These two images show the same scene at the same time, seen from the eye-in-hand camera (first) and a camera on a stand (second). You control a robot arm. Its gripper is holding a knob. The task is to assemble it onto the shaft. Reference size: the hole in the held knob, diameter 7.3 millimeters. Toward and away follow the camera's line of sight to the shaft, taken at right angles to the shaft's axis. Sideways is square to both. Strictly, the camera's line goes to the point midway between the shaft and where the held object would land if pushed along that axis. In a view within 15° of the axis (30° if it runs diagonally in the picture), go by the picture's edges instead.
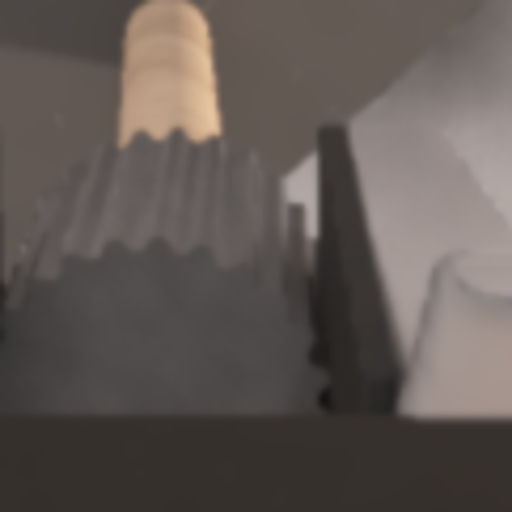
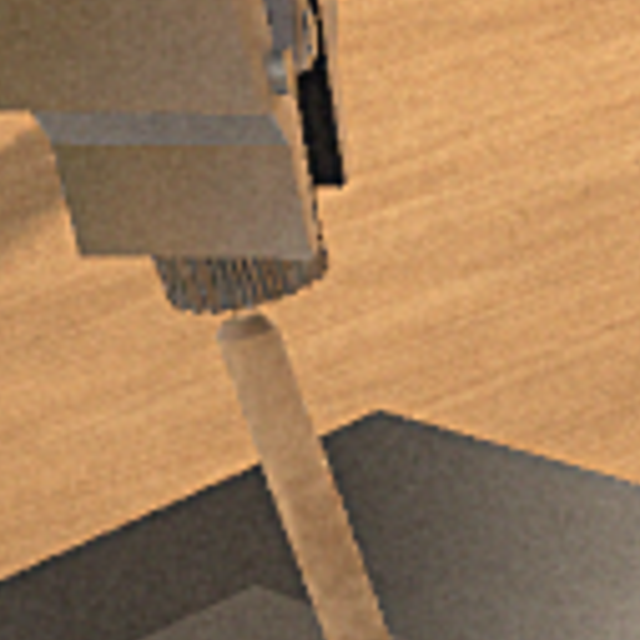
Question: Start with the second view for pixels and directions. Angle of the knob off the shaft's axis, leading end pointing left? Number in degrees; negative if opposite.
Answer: -1
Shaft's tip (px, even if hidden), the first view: [171, 216]
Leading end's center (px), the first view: [171, 273]
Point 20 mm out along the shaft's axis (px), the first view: [174, 326]
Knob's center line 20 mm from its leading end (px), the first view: [153, 396]
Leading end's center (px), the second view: [250, 280]
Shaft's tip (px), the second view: [242, 318]
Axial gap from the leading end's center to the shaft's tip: 4.1 mm
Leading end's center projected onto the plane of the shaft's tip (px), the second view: [262, 315]
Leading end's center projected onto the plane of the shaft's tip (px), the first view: [171, 252]
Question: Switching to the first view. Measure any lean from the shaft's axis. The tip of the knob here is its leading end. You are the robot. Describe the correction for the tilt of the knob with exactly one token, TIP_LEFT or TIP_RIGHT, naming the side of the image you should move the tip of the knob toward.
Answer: TIP_LEFT
